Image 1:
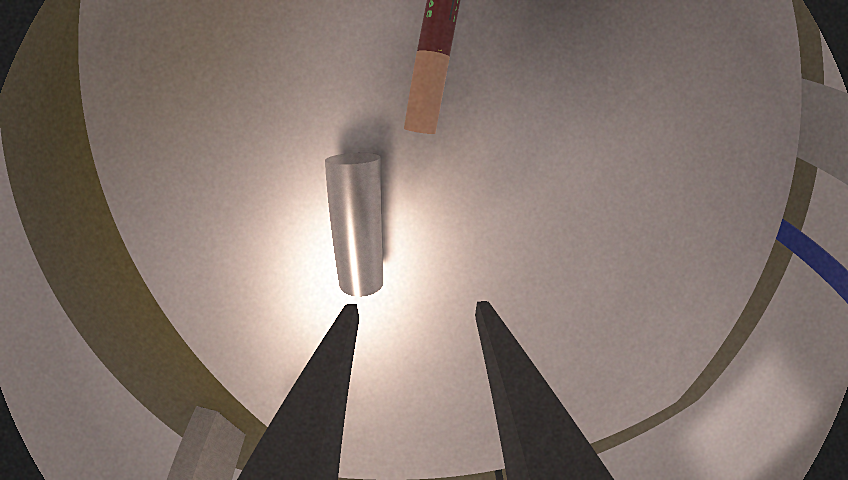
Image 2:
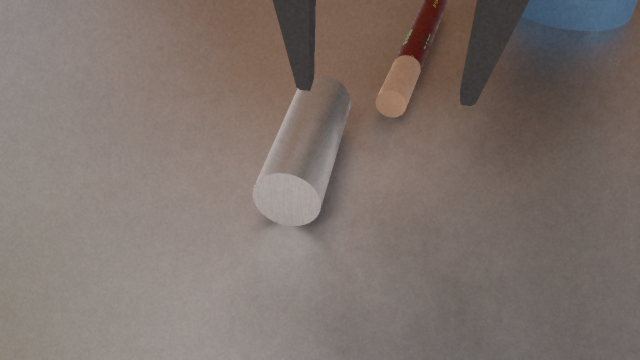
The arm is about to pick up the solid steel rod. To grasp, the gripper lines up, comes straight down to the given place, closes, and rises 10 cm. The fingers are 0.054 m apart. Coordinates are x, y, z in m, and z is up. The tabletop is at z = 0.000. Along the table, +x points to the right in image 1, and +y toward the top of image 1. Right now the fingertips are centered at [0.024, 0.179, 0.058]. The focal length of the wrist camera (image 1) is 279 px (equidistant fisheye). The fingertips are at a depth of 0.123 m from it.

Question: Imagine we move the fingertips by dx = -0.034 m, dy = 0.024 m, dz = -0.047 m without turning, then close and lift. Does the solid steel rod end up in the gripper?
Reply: Yes

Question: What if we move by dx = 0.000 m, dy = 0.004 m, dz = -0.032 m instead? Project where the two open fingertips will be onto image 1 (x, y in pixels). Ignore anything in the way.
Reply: [366, 265] and [465, 263]

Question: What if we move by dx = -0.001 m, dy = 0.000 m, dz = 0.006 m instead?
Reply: [353, 320] and [475, 317]

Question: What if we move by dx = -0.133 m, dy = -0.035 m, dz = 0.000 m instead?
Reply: [186, 334] and [244, 345]
